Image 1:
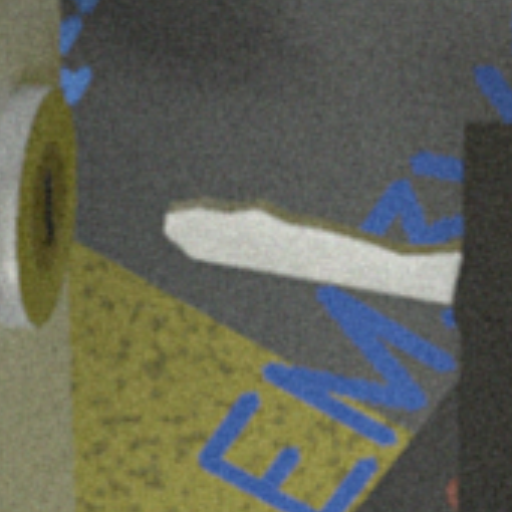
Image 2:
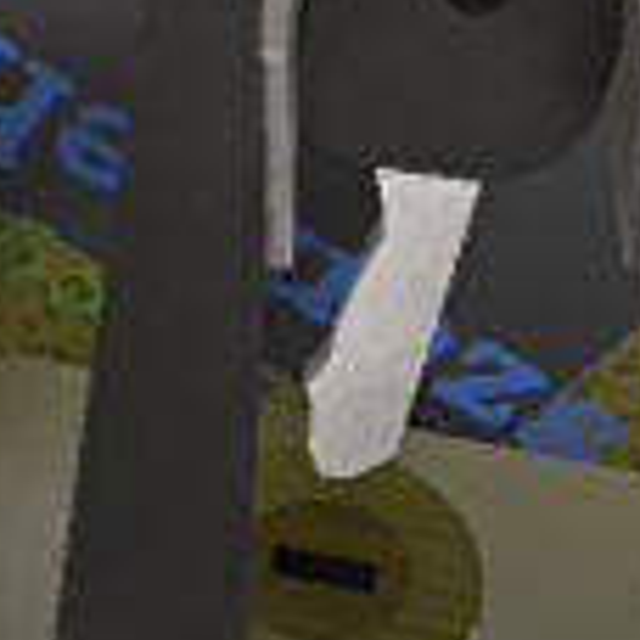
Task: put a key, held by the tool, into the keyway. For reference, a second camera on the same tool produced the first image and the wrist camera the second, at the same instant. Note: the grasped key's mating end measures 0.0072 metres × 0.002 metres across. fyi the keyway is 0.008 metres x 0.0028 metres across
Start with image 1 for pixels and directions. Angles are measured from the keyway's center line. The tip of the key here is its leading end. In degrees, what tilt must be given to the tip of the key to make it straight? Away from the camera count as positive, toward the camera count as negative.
+3.0°
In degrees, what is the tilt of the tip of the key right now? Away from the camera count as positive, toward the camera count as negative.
-3.0°
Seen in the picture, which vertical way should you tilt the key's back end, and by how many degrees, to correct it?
Up, 5.8°
